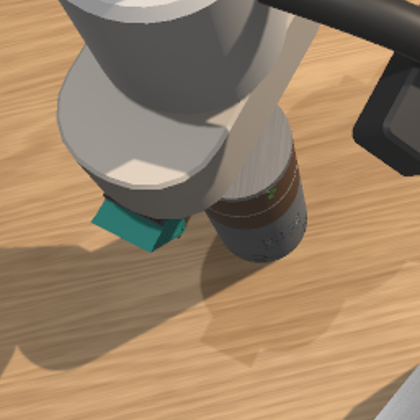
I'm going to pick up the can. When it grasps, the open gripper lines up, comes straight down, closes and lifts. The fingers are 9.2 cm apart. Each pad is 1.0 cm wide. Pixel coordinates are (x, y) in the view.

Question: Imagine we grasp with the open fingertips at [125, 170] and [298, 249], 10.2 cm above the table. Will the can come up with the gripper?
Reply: No
